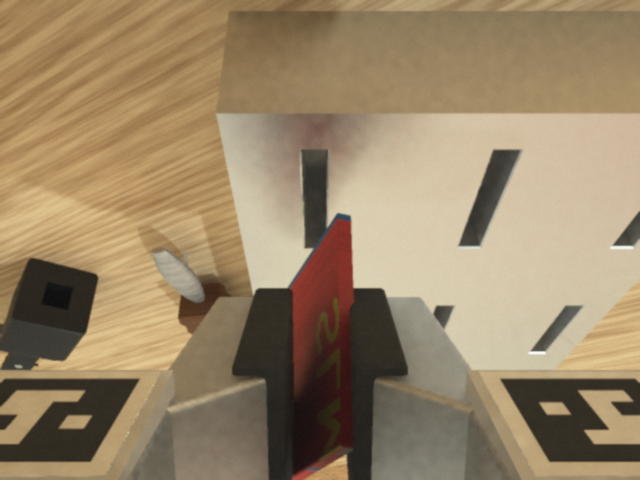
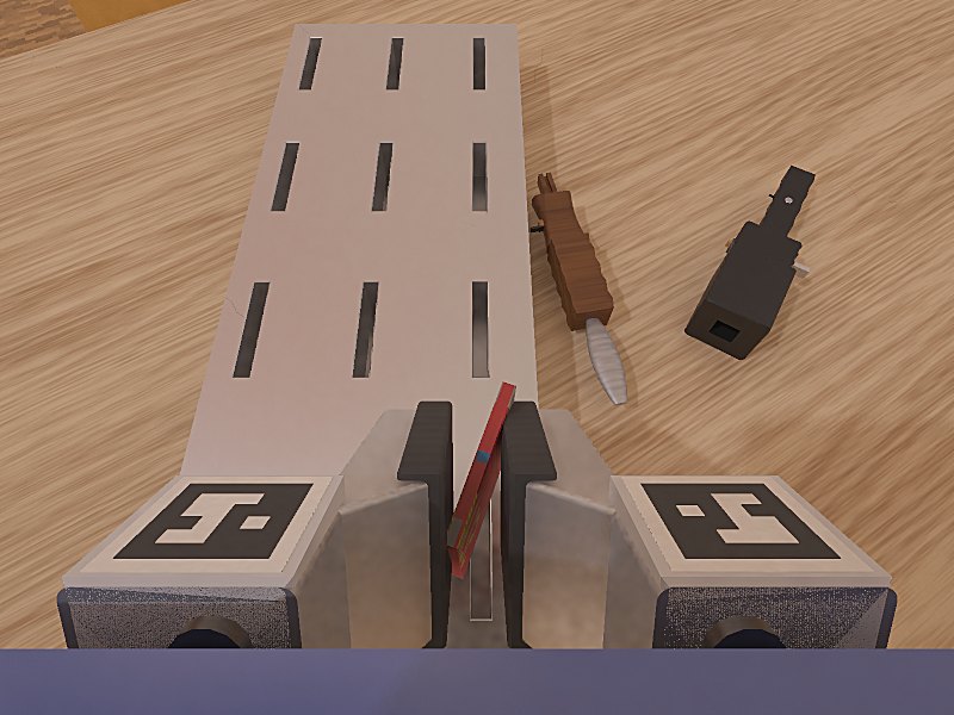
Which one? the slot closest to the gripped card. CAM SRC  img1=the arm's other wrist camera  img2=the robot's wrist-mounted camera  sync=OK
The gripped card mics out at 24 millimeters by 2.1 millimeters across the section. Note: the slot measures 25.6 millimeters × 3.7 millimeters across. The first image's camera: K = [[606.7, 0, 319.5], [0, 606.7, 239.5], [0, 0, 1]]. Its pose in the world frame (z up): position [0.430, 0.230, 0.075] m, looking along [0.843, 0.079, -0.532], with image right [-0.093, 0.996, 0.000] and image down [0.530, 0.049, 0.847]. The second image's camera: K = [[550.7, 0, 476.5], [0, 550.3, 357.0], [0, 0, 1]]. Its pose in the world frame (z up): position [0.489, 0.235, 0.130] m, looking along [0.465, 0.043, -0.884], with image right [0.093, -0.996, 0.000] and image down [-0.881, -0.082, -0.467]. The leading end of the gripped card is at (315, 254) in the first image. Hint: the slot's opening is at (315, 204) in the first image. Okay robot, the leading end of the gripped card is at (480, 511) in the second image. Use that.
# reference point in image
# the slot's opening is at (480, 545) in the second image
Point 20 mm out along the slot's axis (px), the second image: (481, 524)
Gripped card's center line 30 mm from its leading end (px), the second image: (481, 464)
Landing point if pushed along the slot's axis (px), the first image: (316, 222)
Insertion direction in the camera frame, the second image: [0.00, 0.47, 0.88]
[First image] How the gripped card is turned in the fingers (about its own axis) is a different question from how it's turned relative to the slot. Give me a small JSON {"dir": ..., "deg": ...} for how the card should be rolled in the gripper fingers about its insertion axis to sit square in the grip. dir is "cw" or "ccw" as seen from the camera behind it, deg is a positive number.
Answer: {"dir": "ccw", "deg": 20}
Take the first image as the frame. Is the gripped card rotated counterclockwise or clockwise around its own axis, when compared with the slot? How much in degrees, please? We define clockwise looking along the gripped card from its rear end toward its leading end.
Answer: Clockwise, 20°
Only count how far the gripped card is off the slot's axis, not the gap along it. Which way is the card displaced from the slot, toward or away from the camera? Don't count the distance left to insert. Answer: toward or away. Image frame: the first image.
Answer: away
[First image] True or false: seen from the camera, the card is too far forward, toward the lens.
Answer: False
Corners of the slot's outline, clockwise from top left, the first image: (301, 150), (327, 150), (326, 247), (305, 247)
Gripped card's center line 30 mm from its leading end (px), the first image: (315, 452)
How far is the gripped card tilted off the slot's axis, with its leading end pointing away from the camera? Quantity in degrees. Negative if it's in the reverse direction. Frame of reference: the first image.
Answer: 0
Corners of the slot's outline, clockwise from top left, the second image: (471, 478), (489, 478), (491, 619), (470, 619)
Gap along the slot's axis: 0.60 cm
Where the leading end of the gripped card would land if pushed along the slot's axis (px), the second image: (480, 518)
